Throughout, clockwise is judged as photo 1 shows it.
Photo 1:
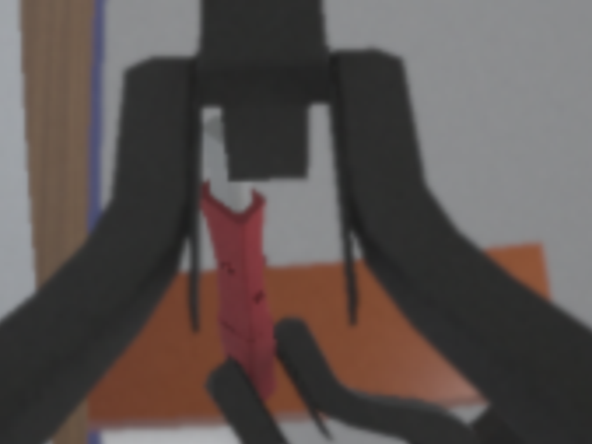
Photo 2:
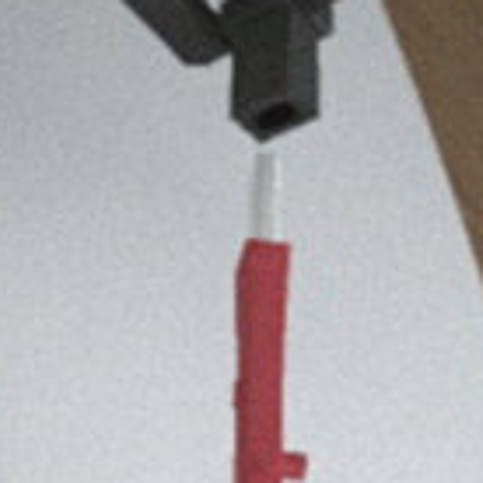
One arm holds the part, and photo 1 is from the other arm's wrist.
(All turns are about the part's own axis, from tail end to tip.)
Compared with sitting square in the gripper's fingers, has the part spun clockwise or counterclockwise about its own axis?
Counterclockwise
